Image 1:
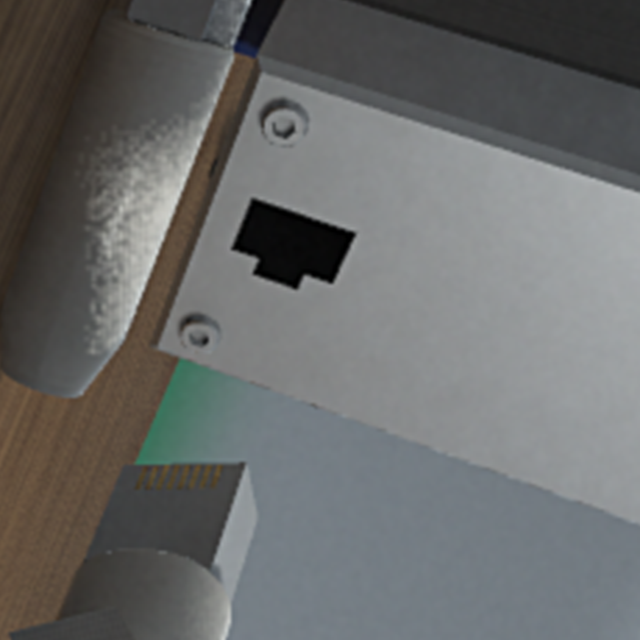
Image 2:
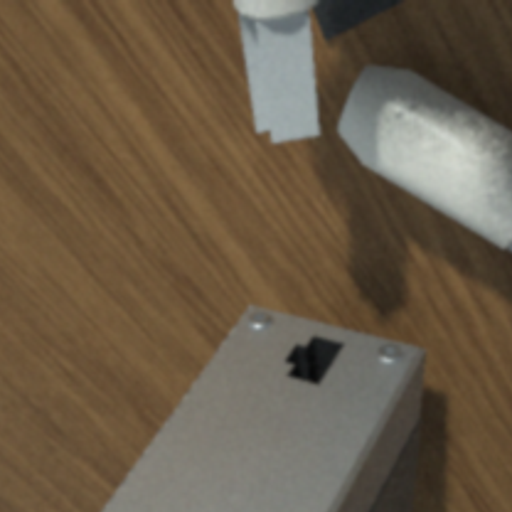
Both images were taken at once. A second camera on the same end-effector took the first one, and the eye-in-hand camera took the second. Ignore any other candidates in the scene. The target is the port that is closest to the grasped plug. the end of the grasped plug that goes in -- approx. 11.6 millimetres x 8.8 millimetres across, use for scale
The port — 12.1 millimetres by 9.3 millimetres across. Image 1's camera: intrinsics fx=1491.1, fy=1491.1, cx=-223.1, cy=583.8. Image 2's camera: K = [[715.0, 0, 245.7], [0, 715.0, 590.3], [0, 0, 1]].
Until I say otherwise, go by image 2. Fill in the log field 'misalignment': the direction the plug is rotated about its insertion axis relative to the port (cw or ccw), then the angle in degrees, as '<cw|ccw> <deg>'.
ccw 28
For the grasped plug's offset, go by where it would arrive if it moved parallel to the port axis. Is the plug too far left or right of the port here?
left
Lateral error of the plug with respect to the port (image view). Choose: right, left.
Left
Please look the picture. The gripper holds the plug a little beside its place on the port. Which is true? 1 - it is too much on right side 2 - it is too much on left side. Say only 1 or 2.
2
